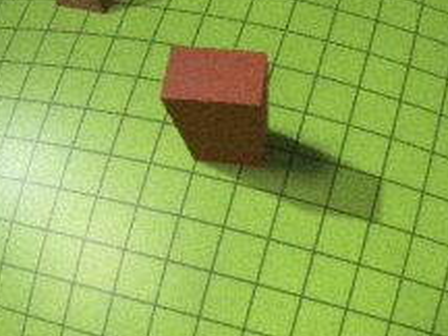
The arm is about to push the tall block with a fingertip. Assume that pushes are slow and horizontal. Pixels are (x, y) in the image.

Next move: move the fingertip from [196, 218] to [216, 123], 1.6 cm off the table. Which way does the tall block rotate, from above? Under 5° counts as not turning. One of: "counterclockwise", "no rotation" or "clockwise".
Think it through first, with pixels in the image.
In the image, it goes mostly up.
The center of mass is at [224, 114]. Projected to the push's height, it's at [228, 131].
The push's line passes left of the center of mass.
Pushing up, left of the center of mass, turns it clockwise.
Answer: clockwise
